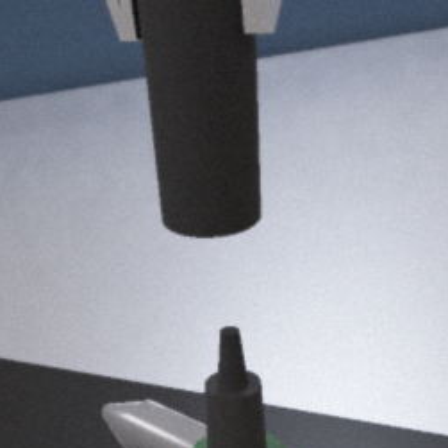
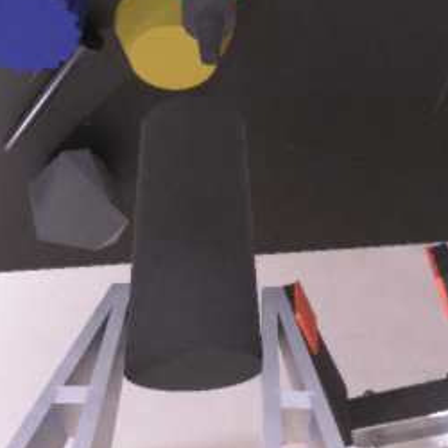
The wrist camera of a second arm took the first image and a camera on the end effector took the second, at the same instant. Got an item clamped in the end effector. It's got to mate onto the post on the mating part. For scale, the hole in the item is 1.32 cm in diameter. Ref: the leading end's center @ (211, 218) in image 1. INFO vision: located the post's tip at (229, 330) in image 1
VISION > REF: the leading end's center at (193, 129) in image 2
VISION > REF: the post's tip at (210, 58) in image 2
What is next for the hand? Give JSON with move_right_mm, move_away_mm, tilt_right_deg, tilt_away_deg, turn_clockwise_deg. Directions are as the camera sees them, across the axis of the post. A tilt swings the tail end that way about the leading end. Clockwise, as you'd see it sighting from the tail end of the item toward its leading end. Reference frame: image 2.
{"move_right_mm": 3.2, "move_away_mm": 2.0, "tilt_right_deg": 0, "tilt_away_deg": 0, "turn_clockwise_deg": 0}

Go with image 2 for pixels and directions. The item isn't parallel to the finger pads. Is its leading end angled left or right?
left

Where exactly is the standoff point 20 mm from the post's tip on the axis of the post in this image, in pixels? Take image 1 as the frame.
(223, 220)

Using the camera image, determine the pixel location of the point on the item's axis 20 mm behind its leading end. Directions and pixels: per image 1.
(202, 88)

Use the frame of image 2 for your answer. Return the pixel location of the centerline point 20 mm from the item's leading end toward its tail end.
(193, 238)

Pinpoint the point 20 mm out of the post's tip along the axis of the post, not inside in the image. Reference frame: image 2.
(212, 141)

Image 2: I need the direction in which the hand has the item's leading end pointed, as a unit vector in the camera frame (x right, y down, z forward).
[-0.07, -0.77, 0.64]

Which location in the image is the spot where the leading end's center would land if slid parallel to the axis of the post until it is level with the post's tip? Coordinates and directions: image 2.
(193, 50)

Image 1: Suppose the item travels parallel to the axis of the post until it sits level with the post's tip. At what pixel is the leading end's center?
(219, 322)
